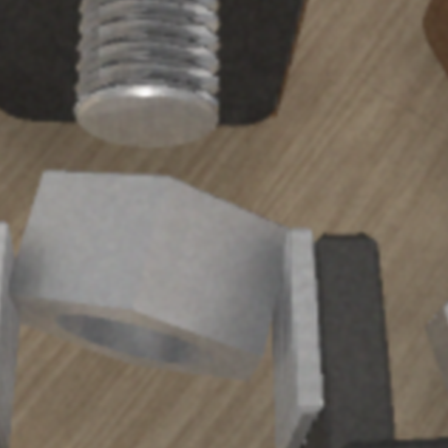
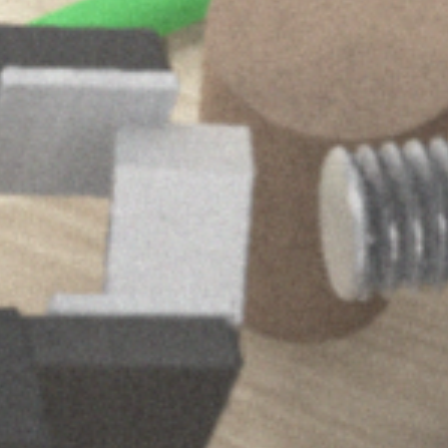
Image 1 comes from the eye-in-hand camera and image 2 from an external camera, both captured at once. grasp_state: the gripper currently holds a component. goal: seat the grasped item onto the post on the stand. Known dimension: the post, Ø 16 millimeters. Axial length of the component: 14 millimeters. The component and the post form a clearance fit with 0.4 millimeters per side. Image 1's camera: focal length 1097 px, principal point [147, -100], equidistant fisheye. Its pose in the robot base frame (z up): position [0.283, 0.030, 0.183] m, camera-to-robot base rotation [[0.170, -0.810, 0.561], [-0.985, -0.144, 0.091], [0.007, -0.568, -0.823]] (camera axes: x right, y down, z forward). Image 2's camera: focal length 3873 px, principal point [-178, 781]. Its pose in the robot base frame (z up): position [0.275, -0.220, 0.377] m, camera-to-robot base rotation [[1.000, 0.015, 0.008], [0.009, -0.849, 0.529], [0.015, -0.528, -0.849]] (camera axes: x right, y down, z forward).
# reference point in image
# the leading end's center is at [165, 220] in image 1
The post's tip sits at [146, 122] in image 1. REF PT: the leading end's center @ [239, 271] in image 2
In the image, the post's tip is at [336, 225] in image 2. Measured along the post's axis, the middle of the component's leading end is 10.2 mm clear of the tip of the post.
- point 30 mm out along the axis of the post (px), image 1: [139, 398]
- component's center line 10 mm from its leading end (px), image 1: [142, 308]
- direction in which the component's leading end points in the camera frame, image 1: [0.25, -0.80, 0.54]
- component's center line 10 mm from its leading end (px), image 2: [141, 263]
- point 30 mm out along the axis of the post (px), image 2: [46, 254]
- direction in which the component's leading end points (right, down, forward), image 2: [1.00, 0.08, -0.04]
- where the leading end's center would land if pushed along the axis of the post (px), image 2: [337, 261]
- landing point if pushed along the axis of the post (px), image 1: [167, 133]
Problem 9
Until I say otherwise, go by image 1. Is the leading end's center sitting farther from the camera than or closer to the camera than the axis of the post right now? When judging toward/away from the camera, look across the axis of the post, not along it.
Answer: farther
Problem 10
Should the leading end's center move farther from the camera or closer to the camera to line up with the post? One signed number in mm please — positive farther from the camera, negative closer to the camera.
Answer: -2.9
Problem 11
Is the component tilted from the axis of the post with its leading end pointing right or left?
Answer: right
